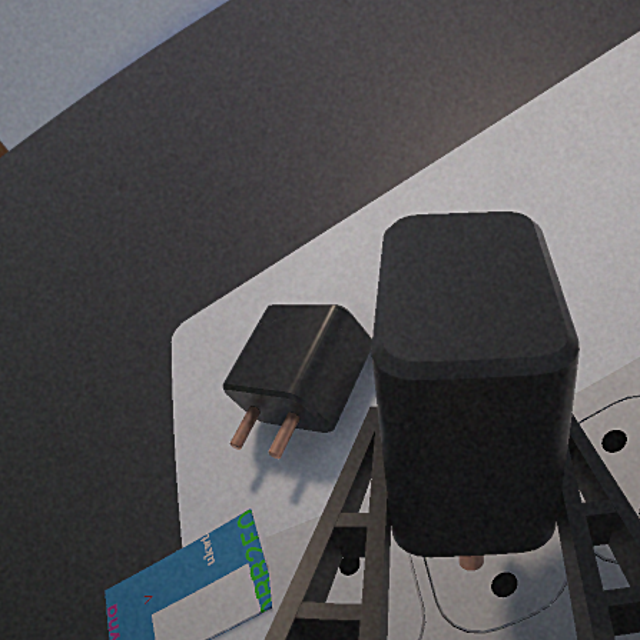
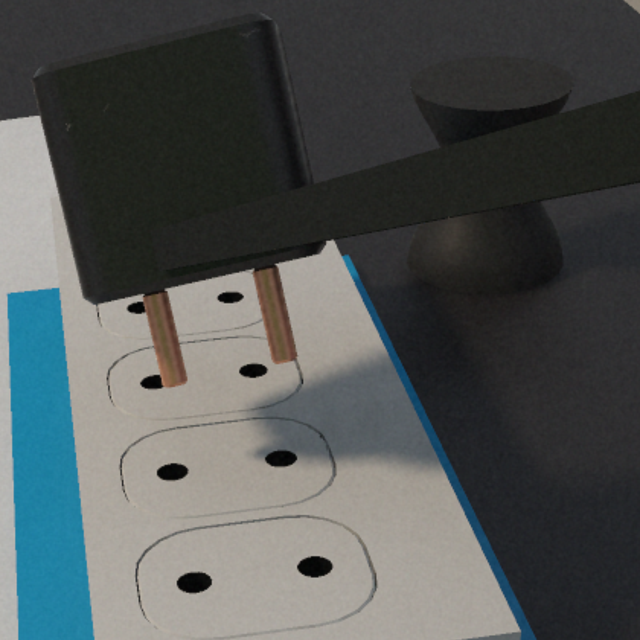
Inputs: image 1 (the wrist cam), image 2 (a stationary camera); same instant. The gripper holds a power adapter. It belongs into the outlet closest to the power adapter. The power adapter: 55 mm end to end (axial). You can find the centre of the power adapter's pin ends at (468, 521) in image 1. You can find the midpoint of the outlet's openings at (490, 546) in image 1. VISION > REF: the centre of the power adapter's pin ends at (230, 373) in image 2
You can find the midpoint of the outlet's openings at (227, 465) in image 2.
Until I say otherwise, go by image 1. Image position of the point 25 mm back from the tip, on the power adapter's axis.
(468, 428)

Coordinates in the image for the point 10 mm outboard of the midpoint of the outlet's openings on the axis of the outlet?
(471, 529)

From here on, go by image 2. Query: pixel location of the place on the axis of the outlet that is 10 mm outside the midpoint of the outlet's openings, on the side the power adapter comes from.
(223, 415)

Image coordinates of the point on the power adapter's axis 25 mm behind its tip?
(197, 226)

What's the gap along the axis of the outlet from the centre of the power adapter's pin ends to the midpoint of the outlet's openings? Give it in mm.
16.9 mm

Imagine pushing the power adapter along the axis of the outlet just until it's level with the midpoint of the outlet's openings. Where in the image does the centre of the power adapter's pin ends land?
(236, 458)

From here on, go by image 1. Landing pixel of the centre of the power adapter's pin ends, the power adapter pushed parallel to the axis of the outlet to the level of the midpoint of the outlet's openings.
(501, 550)

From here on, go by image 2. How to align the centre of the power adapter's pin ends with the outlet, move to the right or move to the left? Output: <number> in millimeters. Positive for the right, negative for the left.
-1.7

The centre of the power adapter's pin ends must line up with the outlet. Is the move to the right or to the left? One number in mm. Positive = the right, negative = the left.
-1.7

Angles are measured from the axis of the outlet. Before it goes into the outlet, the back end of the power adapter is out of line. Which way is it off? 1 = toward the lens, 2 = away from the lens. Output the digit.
2

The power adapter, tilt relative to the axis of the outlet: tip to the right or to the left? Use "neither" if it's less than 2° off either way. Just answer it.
Right

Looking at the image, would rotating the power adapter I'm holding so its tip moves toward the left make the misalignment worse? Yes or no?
No

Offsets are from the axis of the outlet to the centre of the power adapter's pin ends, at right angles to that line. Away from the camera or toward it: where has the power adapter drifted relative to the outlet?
Away from it

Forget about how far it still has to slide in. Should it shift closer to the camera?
Yes

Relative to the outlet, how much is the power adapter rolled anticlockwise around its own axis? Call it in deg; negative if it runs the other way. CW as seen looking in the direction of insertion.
-10.7
